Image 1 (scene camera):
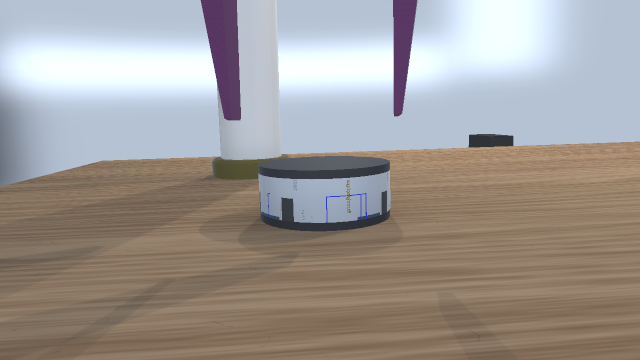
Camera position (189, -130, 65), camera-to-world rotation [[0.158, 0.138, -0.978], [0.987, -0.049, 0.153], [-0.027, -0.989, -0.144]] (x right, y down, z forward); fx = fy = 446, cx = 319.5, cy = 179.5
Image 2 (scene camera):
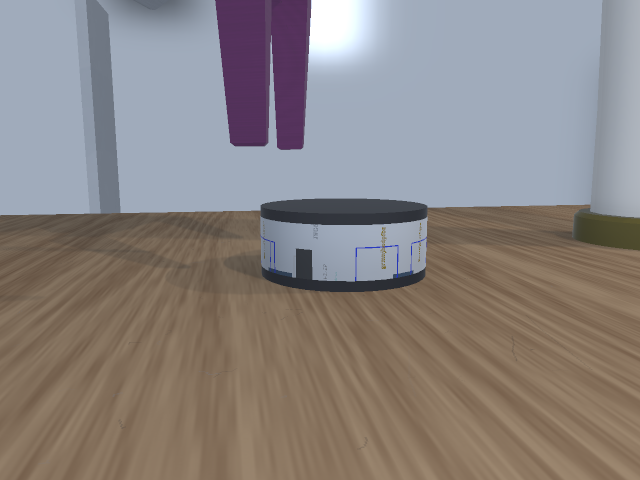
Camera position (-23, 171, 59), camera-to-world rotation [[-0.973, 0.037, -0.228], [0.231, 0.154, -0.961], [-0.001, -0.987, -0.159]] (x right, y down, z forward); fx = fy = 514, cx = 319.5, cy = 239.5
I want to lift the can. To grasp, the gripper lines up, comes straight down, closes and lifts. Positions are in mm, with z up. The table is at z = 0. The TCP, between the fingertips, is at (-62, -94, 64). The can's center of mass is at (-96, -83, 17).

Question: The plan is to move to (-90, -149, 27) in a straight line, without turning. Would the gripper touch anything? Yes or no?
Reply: Yes
